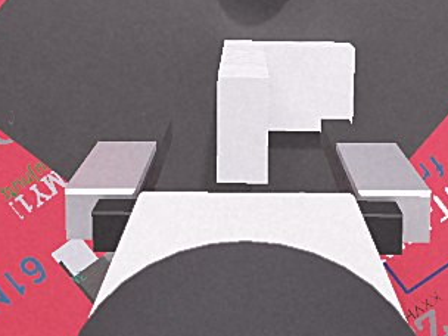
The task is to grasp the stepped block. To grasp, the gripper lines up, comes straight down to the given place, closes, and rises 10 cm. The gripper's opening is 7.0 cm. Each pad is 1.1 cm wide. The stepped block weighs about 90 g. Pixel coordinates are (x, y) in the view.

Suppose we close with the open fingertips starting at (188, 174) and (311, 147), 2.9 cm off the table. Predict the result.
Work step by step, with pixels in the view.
Way in: clear.
The fingers overlap it by 2.4 cm from their tips.
They only catch its edge, so the first finger pushes it aside.
Answer: A finger catches its edge, and pushes it aside.
